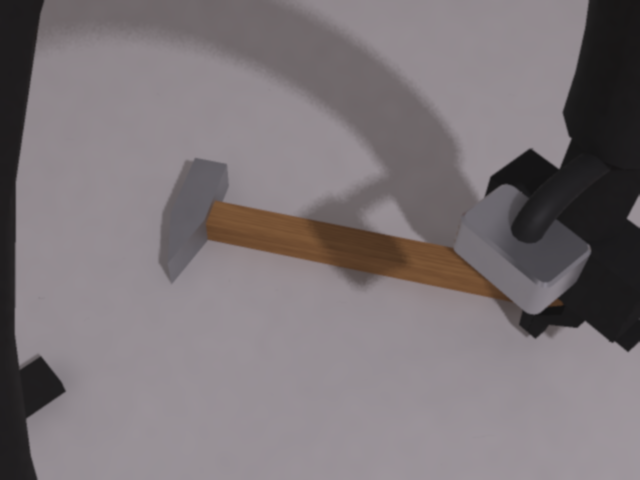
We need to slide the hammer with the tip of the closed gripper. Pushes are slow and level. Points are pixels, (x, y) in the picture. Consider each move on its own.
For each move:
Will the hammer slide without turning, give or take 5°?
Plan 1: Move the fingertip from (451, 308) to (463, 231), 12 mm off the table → No.
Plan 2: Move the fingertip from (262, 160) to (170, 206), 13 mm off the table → No.
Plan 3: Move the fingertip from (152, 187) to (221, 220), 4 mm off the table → Yes.
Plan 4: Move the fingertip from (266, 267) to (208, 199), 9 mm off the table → No.
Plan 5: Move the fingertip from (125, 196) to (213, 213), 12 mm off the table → Yes.
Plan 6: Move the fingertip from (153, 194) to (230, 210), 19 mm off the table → Yes.
